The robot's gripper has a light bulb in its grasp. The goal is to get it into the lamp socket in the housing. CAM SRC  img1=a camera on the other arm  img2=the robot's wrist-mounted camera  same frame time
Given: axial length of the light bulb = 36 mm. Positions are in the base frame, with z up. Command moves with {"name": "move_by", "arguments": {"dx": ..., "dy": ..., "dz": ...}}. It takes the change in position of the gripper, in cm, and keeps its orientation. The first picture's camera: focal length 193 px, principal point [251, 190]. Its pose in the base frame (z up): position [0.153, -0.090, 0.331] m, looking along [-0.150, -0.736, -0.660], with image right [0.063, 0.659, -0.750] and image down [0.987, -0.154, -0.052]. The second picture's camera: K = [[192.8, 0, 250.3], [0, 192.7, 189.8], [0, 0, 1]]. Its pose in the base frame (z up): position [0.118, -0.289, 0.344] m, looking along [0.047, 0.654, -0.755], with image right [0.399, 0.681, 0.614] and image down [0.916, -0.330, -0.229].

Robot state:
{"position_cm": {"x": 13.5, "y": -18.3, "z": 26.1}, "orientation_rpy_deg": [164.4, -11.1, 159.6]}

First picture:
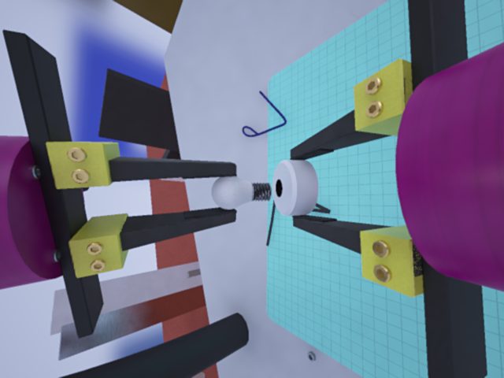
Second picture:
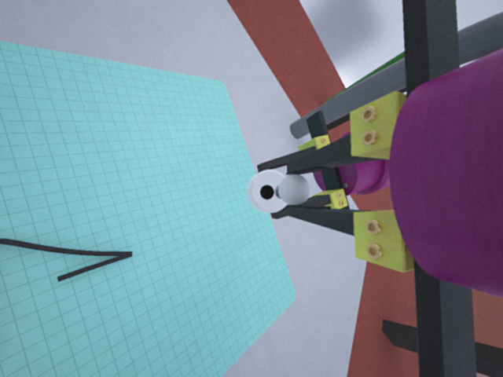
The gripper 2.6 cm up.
{"name": "move_by", "arguments": {"dx": 0.0, "dy": 0.0, "dz": 2.6}}
